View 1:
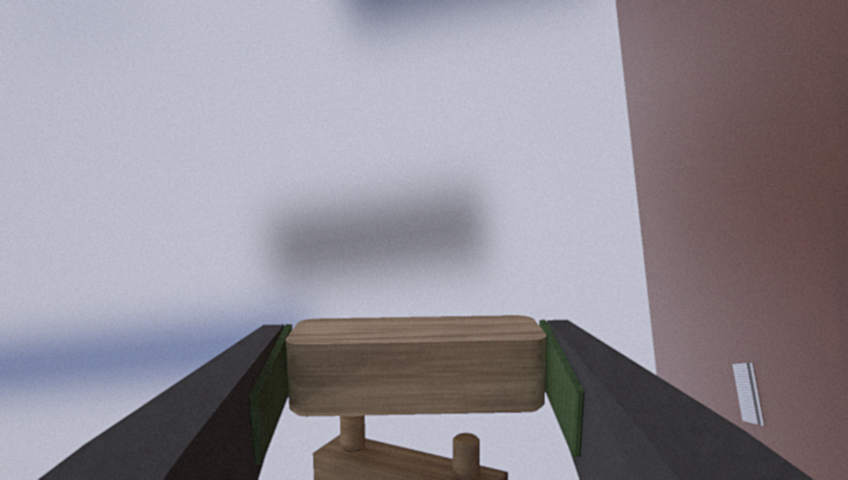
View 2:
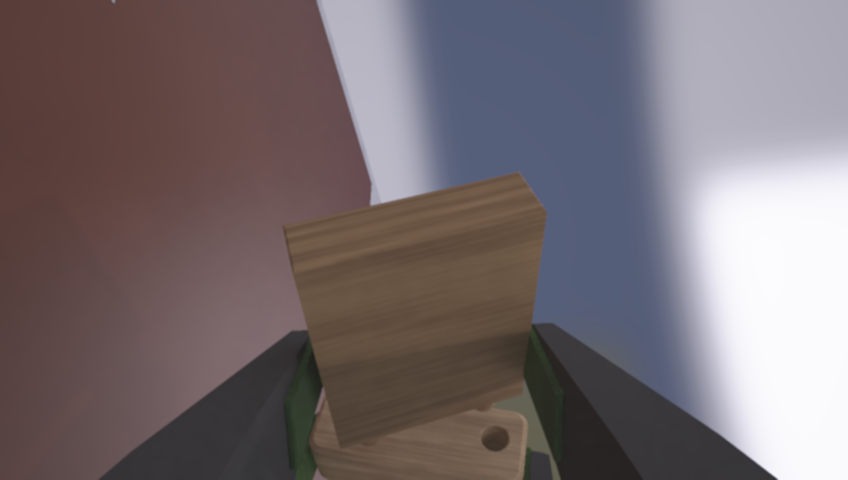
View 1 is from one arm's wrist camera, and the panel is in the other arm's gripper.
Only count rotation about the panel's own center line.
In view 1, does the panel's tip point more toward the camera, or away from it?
Toward

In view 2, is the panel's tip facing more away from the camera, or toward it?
Away

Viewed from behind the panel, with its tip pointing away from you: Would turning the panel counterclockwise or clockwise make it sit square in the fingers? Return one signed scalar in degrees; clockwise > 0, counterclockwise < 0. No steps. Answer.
+16

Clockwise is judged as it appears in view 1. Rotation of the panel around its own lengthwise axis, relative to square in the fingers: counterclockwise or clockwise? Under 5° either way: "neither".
Clockwise

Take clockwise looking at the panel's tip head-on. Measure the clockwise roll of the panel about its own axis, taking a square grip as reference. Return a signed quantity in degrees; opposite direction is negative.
+16
